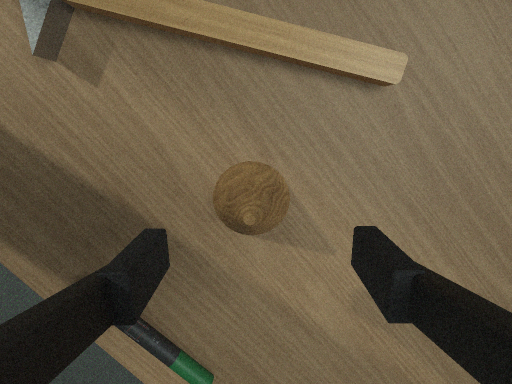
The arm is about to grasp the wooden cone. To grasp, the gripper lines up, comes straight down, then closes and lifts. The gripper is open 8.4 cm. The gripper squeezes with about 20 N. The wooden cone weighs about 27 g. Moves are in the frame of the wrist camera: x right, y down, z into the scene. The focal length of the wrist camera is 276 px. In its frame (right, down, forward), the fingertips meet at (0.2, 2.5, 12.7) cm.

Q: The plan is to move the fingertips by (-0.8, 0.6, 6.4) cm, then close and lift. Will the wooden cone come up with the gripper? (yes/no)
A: no

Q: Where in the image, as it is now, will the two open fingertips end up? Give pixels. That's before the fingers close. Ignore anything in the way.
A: (185, 237) and (307, 236)

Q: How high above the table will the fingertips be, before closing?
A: 2.7 cm

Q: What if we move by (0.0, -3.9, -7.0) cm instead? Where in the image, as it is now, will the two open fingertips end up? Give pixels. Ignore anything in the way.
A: (60, 129) and (472, 123)

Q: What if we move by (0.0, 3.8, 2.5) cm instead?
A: (182, 307) and (336, 306)
